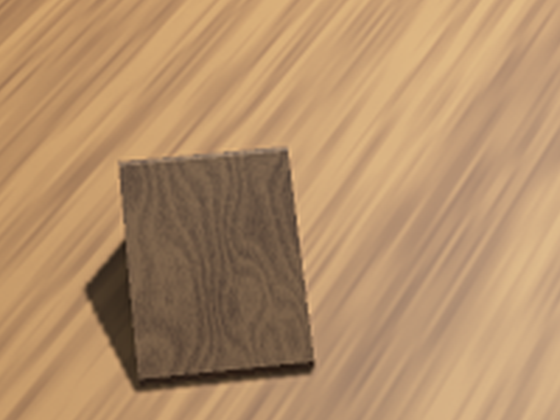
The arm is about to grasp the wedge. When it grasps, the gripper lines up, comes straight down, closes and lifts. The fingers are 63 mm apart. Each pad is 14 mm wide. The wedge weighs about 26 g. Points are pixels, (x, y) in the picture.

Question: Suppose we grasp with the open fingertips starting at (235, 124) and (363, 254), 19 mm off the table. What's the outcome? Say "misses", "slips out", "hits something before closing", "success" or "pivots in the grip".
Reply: slips out
